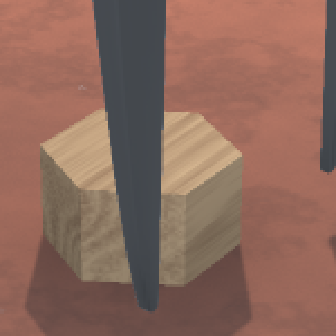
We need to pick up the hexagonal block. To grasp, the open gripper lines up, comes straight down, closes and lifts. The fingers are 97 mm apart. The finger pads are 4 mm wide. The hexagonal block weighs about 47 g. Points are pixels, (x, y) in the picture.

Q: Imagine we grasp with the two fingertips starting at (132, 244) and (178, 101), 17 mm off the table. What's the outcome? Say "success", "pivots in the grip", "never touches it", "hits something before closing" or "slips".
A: success
